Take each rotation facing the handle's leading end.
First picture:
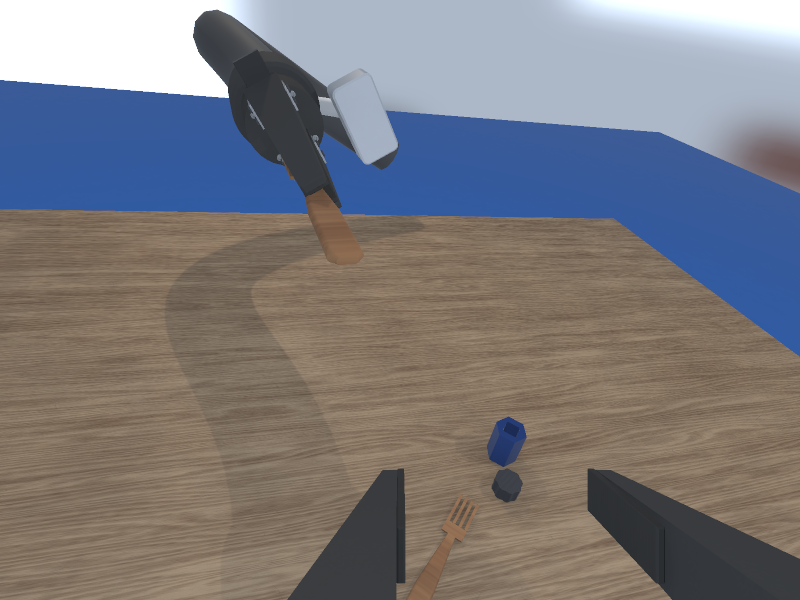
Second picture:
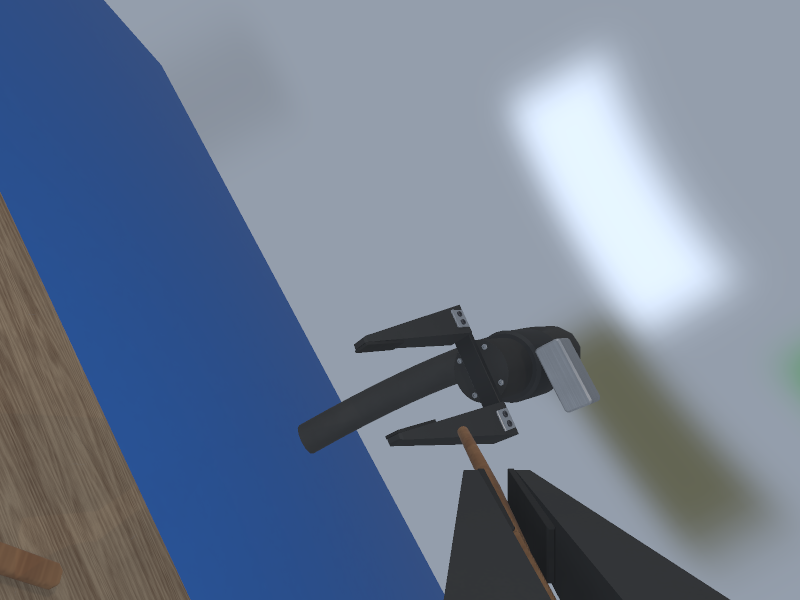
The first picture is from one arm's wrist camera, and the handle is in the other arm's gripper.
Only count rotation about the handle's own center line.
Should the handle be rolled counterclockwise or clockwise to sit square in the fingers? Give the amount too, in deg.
29° counterclockwise
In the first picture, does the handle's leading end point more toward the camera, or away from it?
Toward
